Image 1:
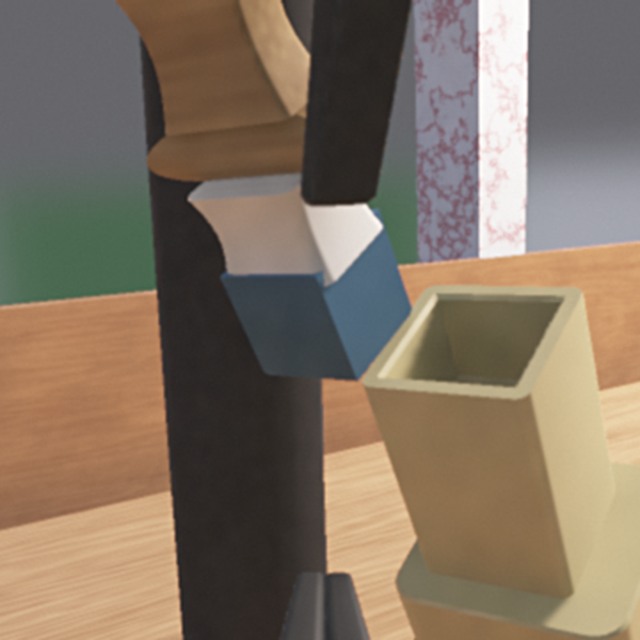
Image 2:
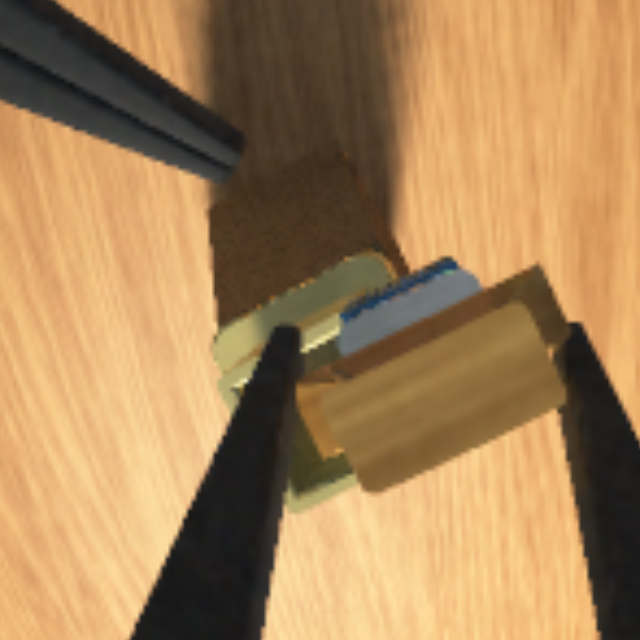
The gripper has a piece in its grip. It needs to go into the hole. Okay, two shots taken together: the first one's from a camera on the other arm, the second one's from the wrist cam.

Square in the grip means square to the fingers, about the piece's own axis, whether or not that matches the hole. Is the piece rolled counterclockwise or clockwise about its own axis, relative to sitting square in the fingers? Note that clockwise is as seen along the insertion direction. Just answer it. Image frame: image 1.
counterclockwise
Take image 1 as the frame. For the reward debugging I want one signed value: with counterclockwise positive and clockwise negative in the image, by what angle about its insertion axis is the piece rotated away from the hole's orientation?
-3°
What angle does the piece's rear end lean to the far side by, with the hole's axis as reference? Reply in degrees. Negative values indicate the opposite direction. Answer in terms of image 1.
2
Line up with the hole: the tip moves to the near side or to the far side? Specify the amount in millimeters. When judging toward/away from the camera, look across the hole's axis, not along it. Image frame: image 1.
11.4 mm to the near side
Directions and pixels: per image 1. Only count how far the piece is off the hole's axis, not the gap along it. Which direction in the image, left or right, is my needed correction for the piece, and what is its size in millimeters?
Right, 28.0 mm
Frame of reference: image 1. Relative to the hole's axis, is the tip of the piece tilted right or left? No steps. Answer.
right
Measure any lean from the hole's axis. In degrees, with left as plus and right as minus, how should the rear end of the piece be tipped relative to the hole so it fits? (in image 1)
-2°
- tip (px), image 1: (339, 344)
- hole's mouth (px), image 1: (472, 336)
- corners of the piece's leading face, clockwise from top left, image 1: (324, 312), (410, 314), (357, 381), (269, 374)
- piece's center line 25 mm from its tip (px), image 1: (301, 249)
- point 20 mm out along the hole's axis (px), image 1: (451, 256)
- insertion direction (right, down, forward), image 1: [0.31, 0.75, 0.59]
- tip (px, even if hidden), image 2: (420, 330)
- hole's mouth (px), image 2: (321, 414)
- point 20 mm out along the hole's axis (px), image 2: (311, 434)
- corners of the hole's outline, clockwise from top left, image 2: (236, 388), (345, 330), (407, 439), (298, 495)
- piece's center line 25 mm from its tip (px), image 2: (425, 344)
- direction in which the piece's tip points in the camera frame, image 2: [-0.02, 0.04, 1.00]
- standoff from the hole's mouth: 0.8 mm
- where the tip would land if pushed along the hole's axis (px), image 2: (420, 330)
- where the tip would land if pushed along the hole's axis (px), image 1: (340, 347)
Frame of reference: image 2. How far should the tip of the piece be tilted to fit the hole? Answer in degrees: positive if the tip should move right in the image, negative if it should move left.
+3°
